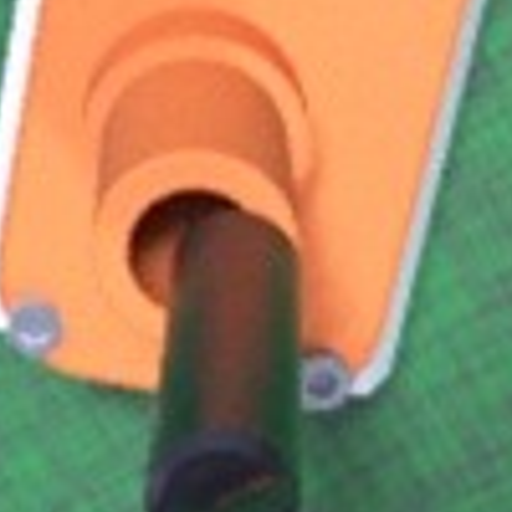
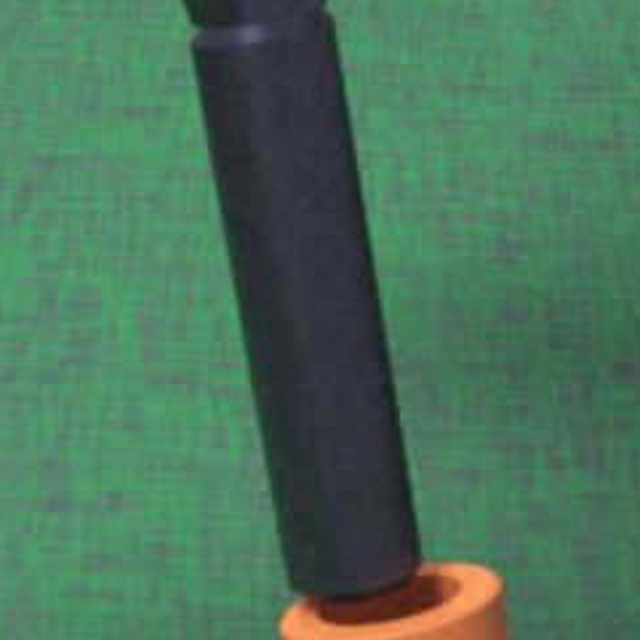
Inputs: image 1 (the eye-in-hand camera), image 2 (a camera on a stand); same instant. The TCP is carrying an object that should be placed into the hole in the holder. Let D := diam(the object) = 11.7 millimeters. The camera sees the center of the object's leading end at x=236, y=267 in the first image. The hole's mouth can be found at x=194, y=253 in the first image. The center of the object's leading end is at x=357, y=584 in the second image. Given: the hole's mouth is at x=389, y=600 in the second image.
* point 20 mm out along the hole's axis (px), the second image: x=342, y=371
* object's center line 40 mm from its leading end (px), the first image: x=224, y=458
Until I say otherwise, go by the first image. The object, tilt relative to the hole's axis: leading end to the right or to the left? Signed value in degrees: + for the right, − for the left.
2.1
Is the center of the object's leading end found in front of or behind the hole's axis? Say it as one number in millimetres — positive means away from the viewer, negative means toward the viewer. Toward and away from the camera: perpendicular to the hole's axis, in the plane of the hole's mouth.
1.0
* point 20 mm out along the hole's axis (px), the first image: x=194, y=340
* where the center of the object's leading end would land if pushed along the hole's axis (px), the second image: x=359, y=595
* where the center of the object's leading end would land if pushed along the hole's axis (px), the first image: x=236, y=263
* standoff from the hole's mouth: 1.0 mm
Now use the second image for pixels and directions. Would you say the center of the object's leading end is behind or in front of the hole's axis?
behind
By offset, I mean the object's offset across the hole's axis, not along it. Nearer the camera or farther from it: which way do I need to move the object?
Nearer the camera.
